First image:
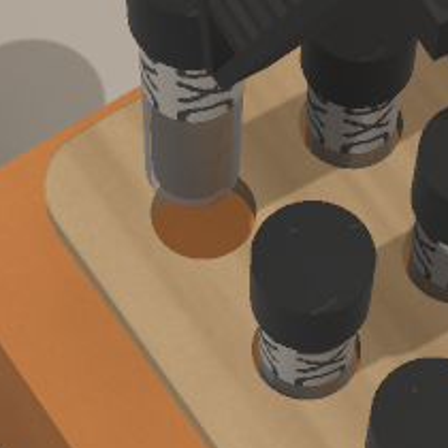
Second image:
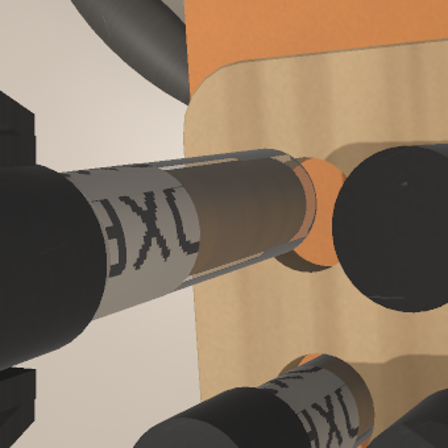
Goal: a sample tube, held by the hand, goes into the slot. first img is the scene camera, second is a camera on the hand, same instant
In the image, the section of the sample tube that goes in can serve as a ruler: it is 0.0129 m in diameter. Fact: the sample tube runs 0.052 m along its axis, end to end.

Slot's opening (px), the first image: (203, 211)
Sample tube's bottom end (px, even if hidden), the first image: (192, 169)
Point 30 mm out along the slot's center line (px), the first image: (198, 103)
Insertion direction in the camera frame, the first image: [0.01, 0.37, 0.93]
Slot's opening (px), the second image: (307, 214)
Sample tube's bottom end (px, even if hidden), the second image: (271, 201)
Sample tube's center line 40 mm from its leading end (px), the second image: (29, 257)
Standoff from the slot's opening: 9 mm
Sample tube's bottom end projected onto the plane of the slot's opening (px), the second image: (306, 196)
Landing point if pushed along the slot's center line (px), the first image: (194, 199)
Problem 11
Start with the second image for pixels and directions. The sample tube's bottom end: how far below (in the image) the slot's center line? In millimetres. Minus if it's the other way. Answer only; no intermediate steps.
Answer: -2
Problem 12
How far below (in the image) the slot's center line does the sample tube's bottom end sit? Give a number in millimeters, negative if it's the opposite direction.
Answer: -2
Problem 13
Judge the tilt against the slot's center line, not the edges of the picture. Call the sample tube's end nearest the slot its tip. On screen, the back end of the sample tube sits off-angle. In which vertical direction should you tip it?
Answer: Up
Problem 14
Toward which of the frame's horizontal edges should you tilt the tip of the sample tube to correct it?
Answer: Toward the bottom edge
